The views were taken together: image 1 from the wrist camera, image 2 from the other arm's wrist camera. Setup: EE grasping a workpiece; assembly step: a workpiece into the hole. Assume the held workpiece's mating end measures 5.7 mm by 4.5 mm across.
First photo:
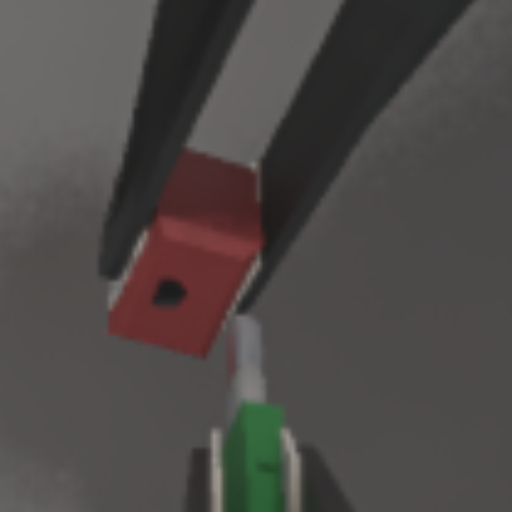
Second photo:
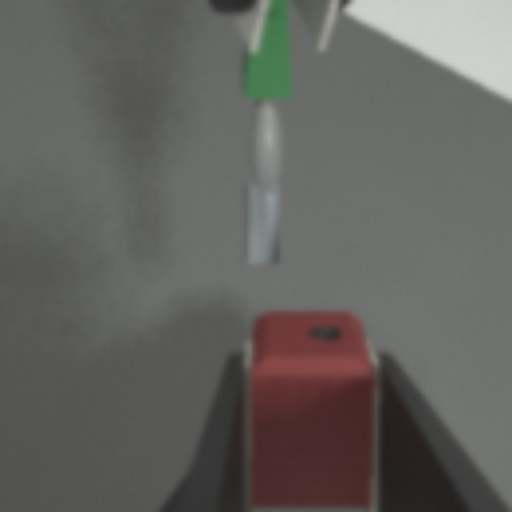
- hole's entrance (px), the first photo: (166, 293)
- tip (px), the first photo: (241, 330)
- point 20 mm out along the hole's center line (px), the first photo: (165, 385)
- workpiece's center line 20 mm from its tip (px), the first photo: (246, 431)
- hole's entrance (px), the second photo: (328, 333)
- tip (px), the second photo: (266, 260)
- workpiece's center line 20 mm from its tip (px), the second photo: (265, 105)
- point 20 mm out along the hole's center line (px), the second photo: (330, 194)
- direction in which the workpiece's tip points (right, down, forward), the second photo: [0.00, 0.95, 0.31]
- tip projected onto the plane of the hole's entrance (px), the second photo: (266, 350)
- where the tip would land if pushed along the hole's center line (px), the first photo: (238, 273)
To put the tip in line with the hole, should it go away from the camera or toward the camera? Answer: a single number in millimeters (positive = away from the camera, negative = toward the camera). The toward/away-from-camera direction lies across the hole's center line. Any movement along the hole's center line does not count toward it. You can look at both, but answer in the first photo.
3.4
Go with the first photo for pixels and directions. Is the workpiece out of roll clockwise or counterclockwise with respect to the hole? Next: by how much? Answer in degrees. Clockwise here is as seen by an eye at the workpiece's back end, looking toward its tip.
Unclear from this view: somewhere between 18° clockwise and 22° counterclockwise. I'd look again from closer, or from another side.
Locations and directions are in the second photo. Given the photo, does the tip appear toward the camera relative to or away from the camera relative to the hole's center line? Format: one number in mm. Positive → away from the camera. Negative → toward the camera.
-7.3
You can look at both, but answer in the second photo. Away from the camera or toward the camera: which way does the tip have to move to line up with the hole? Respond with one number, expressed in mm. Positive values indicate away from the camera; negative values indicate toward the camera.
7.3
